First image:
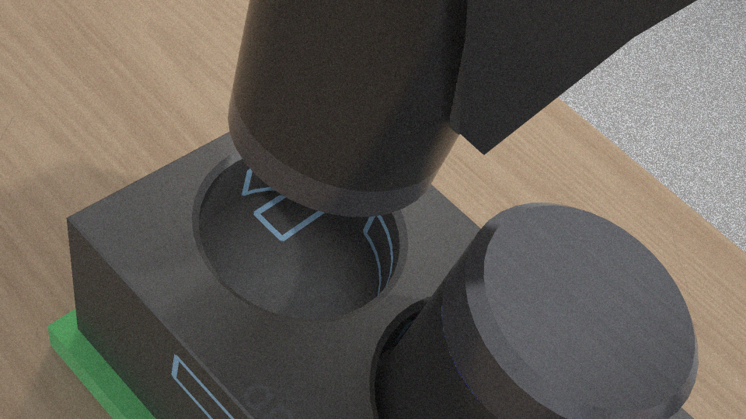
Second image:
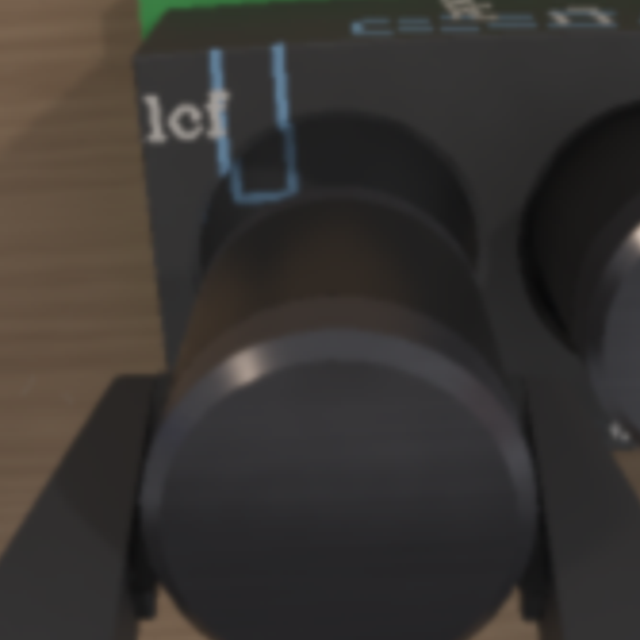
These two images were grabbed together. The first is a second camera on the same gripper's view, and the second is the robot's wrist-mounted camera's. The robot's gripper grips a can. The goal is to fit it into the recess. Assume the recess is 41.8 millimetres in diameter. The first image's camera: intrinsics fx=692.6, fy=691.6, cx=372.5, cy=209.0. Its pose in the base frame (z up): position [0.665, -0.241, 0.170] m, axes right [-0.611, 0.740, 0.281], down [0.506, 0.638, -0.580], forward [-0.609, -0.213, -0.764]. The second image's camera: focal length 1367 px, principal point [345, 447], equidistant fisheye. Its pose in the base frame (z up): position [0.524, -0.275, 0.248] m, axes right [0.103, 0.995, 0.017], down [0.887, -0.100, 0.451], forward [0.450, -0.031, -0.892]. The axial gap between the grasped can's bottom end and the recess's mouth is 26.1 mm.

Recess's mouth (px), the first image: [304, 223]
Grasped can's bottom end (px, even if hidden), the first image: [334, 138]
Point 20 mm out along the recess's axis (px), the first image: [327, 161]
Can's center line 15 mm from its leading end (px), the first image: [358, 74]
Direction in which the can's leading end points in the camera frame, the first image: [-0.30, 0.61, 0.74]
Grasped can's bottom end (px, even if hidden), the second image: [339, 322]
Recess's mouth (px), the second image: [339, 257]
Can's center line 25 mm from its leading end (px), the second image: [339, 396]
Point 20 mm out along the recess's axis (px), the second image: [341, 305]
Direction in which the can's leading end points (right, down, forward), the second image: [0.00, -0.42, 0.91]
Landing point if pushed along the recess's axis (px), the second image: [337, 257]
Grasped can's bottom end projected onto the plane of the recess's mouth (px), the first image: [303, 222]

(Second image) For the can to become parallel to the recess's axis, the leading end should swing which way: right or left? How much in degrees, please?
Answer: 1 degree left

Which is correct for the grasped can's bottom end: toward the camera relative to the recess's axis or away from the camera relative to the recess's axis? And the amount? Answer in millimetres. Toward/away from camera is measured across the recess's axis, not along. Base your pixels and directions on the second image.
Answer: 0 mm

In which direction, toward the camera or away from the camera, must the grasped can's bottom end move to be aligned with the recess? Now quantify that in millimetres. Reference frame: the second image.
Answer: 0 mm

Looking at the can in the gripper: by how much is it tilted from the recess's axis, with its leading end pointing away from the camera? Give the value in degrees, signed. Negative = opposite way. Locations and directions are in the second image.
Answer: 2

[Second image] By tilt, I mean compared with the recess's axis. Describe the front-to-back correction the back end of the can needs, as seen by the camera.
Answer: Leaning away from the camera

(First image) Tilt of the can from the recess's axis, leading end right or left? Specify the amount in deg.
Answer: 0 degrees

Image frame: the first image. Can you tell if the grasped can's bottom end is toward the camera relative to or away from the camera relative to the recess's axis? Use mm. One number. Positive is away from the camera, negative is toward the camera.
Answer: 0

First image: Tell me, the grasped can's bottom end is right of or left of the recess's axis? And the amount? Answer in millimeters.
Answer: 0 mm
